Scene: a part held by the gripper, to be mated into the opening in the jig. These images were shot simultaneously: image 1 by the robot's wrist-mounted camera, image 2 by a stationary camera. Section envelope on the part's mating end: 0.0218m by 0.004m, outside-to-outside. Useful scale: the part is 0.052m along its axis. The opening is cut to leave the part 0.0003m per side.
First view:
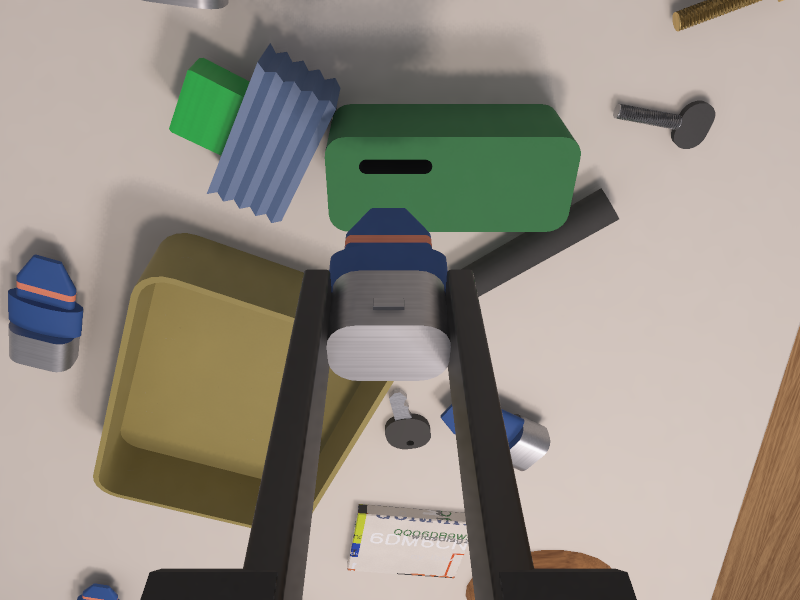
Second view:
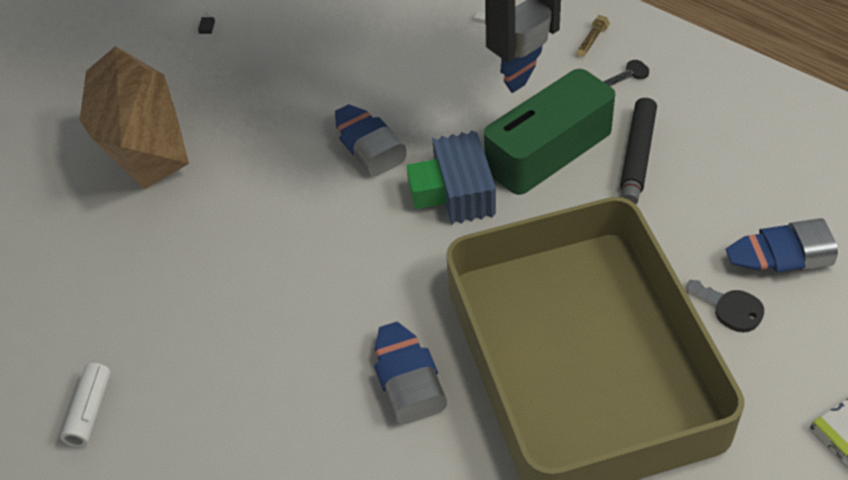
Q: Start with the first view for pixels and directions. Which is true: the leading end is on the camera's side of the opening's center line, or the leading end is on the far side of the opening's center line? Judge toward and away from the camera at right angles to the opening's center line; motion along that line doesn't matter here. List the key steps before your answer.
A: The first view: leading end at (388,211), opening at (395,166)
The second view: leading end at (518,88), opening at (519,120)
Let g be the gap along the axis, d the offset away from the first view's camera, and s the offset to the right in the first view
s ≈ -2.3 mm
In the first view it looks 11.6 mm out along the axis: 0.41 g + 0.91 d + 0.01 s = 11.6
In the second view it looks 17.2 mm out along the axis: 0.71 g - 0.5 d + 0.49 s = 17.2
Solving: g = 26.4 mm, d = 0.9 mm
=> Far side
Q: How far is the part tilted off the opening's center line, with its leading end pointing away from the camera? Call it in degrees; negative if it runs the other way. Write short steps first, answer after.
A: Leading end at (388,211)
50 mm back along its center line: (388,347)
If it were straight, that would be at (388,328)
The difference has a component of 19.0 px away from the camera
At about 3.71 px/mm, that's 19.0 / 3.71 = 5.1 mm
Its rear end leans asin(5.1 / 50) = 6° that way, so its leading end points towards the camera
=> -6
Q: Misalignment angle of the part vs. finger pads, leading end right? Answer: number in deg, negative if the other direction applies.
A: 0
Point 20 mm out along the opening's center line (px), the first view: (396,196)
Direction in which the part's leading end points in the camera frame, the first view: [0.00, -0.68, 0.73]
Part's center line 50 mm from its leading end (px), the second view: (526,19)
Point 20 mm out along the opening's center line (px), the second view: (519,94)
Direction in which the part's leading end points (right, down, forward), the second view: [-0.01, 0.57, 0.82]
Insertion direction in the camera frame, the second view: [0.06, 0.63, 0.77]
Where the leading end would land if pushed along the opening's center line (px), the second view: (517,123)
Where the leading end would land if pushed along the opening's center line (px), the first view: (388,170)
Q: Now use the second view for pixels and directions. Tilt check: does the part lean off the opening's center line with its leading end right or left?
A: Left
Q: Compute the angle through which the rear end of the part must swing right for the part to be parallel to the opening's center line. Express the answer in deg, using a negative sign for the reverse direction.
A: -4
